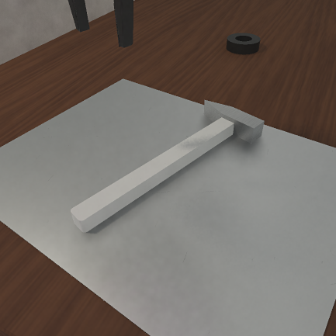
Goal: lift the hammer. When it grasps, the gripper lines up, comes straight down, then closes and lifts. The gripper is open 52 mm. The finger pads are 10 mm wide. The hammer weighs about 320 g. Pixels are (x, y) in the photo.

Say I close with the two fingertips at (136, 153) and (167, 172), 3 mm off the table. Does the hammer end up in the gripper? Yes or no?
No
